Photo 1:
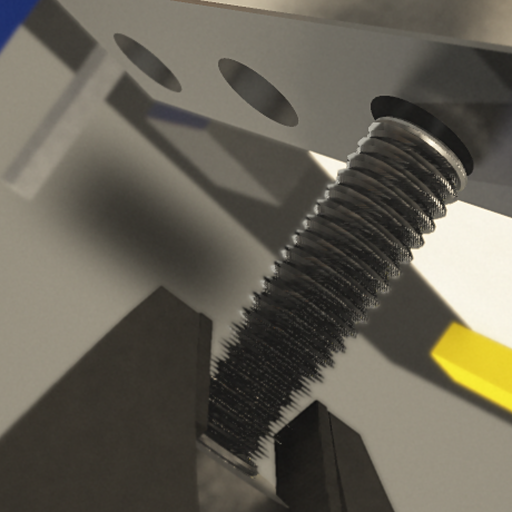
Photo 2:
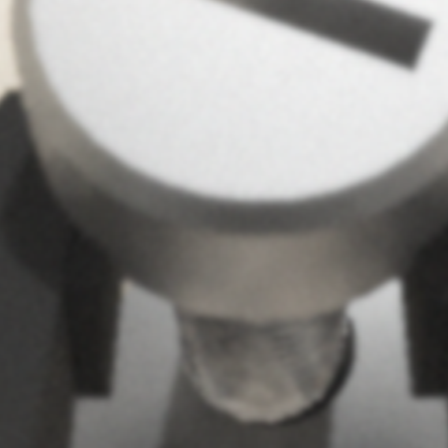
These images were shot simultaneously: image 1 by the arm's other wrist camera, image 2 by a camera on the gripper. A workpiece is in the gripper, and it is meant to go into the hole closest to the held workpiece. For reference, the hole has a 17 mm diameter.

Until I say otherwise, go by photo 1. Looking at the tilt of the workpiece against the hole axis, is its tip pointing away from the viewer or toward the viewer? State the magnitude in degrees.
0.0 degrees
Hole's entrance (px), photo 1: [421, 137]
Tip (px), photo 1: [421, 151]
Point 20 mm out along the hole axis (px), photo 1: [336, 255]
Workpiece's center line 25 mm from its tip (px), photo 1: [315, 298]
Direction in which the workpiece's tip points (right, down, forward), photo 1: [0.59, -0.81, 0.00]
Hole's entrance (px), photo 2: [271, 343]
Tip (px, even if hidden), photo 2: [260, 345]
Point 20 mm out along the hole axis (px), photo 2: [272, 269]
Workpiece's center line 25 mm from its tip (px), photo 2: [260, 248]
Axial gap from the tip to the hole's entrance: 1.6 mm
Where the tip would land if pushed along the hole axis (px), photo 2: [260, 350]
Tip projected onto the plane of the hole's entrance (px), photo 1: [428, 142]
